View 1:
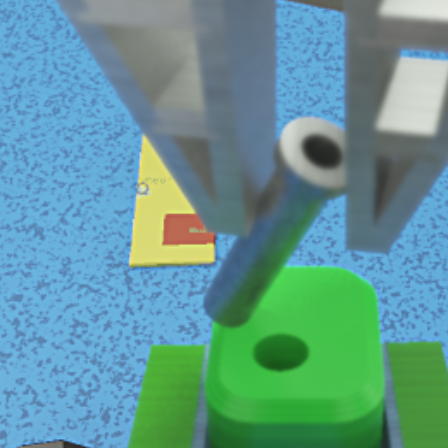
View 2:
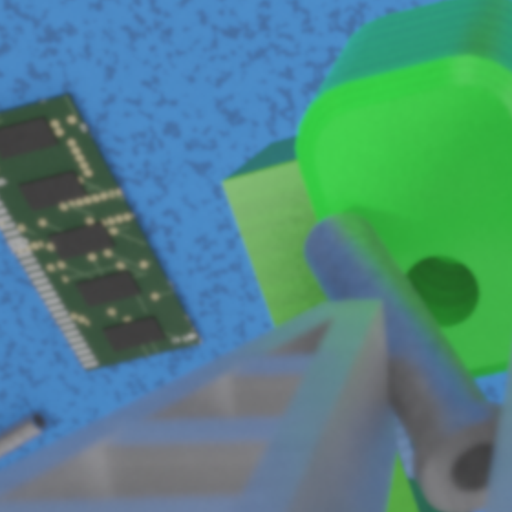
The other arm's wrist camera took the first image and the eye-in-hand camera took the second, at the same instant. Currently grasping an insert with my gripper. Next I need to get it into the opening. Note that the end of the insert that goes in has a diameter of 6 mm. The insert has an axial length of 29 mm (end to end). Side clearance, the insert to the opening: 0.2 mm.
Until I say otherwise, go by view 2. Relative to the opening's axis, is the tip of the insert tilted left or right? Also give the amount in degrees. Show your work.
Tip at (340,245)
20 mm back along its center line: (430,389)
If it were straight, that would be at (296,351)
The difference has a component of 139.3 px right
At about 14.45 px/mm, that's 139.3 / 14.45 = 9.6 mm
Its rear end leans asin(9.6 / 20) = 29° that way, so its tip points left
Answer: 29° left

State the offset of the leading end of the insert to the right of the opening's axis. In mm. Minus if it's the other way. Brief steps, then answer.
Tip at (340,245), opening at (440,291)
Gap along the axis ≈ 1.6 mm
Pushed straight in, it lands at (343,238)
Its miss has a component of 109.0 px left
Scale that way ≈ 12.34 px/mm
Offset = 109.0 / 12.34 = 8.8 mm
Answer: -8.8

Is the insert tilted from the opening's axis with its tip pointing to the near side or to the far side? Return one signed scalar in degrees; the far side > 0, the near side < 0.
-3

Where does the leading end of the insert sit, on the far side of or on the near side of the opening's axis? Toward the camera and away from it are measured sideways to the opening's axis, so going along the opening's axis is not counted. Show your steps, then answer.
View 2: tip at (340,245), opening at (440,291)
View 1: tip at (228,305), opening at (280,352)
Let g be the gap along the axis, d the offset away from view 2's camera, and s the offset to the right in view 2
s ≈ -8.8 mm
In view 2 it looks -1.7 mm out along the axis: 0.4 g + 0.91 d + 0.08 s = -1.7
In view 1 it looks 5.7 mm out along the axis: 0.75 g - 0.53 d - 0.4 s = 5.7
Solving: g = 1.6 mm, d = -1.8 mm
Answer: near side

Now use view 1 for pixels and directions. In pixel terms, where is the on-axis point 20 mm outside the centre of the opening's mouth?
(276,201)

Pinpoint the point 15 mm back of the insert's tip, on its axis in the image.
(271,234)

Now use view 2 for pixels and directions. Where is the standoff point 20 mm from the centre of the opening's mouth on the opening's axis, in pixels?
(415,401)

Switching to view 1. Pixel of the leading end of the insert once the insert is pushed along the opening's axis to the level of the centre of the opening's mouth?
(228,315)

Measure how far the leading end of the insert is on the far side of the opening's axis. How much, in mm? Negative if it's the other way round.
6.9

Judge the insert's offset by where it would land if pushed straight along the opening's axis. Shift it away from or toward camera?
Toward
